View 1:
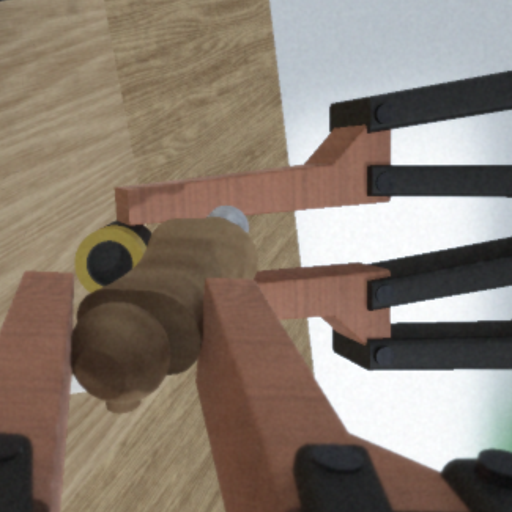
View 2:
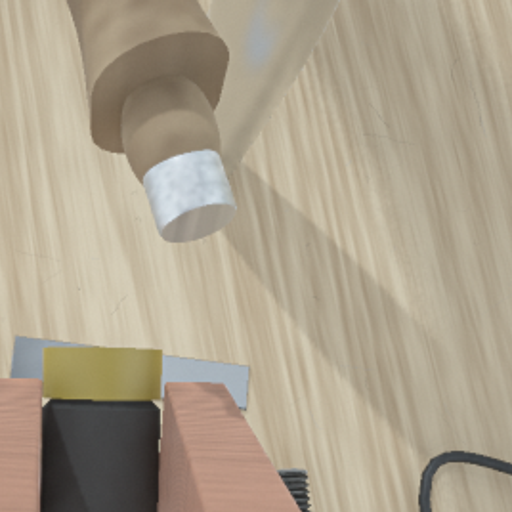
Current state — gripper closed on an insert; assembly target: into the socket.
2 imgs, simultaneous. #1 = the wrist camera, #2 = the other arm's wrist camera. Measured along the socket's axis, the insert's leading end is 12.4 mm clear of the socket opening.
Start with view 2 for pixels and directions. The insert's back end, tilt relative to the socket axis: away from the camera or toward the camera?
Away

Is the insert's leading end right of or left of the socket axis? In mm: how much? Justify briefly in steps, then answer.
Tip at (198, 223), socket at (102, 349)
Gap along the axis ≈ 12.4 mm
Pushed straight in, it lands at (194, 343)
Its miss has a component of 90.4 px right
Scale that way ≈ 8.42 px/mm
Offset = 90.4 / 8.42 = 10.7 mm
Final answer: Right, 10.7 mm

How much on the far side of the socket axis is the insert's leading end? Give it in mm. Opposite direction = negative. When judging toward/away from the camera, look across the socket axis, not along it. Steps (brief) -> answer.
View 2: tip at (198, 223), socket at (102, 349)
View 1: tip at (228, 224), socket at (109, 264)
Let g be the gap along the axis, d the offset away from view 2's camera, and s the offset to the right in view 2
s ≈ 10.7 mm
In view 2 it looks 13.3 mm out along the axis: 1.0 g - 0.03 d = 13.3
In view 1 it looks -23.3 mm out along the axis: 0.22 g + 0.75 d - 0.63 s = -23.3
Solving: g = 12.5 mm, d = -25.8 mm
Final answer: -25.8

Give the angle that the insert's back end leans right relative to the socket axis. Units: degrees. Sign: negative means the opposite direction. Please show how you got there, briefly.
Tip at (198, 223)
20 mm back along its center line: (145, 61)
If it were straight, that would be at (204, 27)
The difference has a component of 57.1 px left
At about 9.47 px/mm, that's 57.1 / 9.47 = 6.0 mm
Its back end leans asin(6.0 / 20) = 17° that way, so its tip points right
Final answer: -17

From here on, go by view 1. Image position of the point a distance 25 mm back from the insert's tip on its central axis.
(182, 279)

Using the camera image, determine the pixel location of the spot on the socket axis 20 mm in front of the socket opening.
(91, 278)

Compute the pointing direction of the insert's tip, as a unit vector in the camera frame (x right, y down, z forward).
[0.43, -0.50, 0.75]

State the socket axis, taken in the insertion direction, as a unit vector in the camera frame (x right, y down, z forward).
[0.18, -0.24, 0.95]

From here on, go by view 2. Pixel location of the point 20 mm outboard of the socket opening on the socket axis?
(106, 195)

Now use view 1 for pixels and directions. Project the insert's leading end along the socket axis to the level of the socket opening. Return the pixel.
(230, 219)

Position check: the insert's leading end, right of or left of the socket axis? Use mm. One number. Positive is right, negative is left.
+26.2

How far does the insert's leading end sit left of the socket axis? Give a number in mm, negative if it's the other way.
-26.2

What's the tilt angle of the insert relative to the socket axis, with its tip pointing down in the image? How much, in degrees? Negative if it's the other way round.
-17

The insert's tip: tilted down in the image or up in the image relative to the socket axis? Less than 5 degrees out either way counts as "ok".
Up

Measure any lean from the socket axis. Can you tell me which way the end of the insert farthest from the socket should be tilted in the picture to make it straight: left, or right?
Right

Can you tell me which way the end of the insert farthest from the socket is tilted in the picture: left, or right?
Left
